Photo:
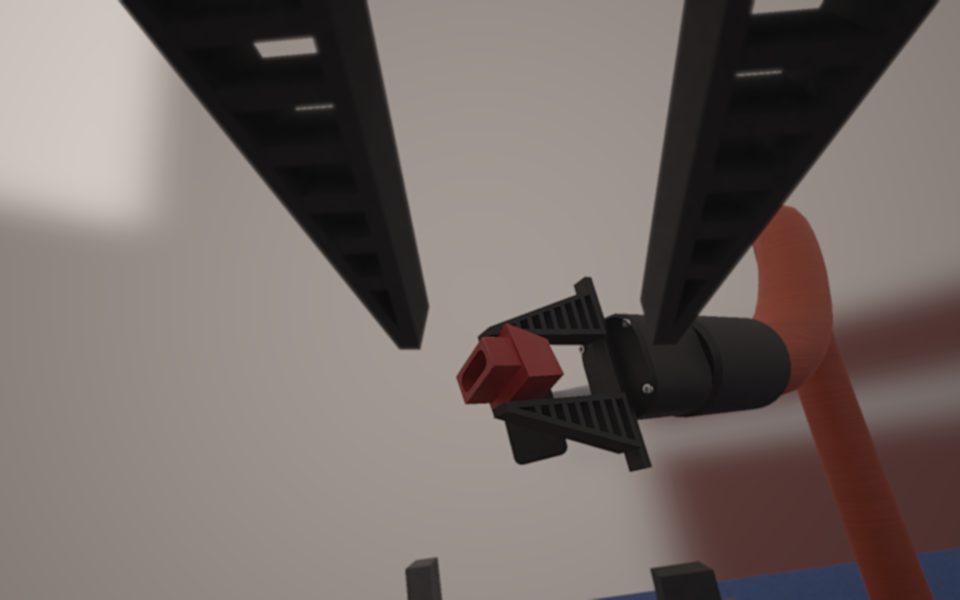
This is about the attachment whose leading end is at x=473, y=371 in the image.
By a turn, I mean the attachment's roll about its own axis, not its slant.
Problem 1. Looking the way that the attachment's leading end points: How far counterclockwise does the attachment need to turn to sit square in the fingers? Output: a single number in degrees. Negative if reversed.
17
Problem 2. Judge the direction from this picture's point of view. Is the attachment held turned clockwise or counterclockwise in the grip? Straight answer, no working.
Counterclockwise
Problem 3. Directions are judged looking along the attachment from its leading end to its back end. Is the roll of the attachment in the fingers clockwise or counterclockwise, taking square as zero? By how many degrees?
17° counterclockwise
